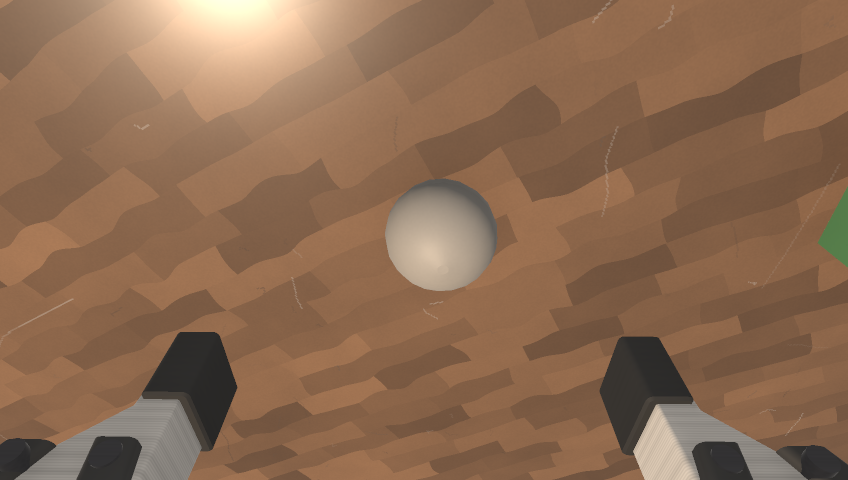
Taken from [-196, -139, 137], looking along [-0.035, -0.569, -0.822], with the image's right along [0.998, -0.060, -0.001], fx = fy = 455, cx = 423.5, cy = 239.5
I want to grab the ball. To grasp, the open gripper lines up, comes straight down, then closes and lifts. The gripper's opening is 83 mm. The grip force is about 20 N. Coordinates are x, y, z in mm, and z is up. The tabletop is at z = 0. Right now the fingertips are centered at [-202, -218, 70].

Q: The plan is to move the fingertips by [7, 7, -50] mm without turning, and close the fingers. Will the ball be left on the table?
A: No

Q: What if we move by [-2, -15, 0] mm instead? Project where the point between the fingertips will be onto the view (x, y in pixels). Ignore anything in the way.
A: [413, 406]

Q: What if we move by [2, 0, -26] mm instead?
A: [426, 285]

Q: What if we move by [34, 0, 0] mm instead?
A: [576, 356]

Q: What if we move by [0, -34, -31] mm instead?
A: [427, 357]
